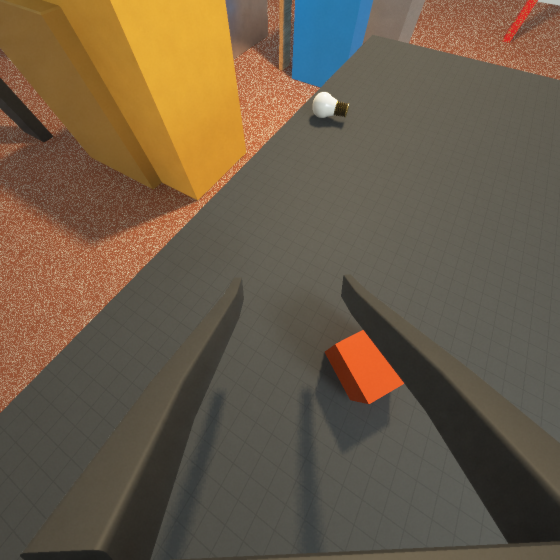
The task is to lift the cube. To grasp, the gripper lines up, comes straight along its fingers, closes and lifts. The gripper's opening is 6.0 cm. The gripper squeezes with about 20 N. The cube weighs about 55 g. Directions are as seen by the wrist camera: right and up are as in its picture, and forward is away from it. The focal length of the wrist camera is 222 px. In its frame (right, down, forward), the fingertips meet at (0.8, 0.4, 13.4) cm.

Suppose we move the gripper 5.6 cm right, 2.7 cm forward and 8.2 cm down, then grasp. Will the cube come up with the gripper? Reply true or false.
false

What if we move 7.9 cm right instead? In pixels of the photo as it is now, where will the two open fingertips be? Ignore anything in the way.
(374, 288) and (472, 286)

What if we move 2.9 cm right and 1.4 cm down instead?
(290, 311) and (389, 308)

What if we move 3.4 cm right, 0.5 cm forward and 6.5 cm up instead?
(299, 184) and (394, 182)

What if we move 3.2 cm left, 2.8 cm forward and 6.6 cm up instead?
(206, 196) and (288, 195)
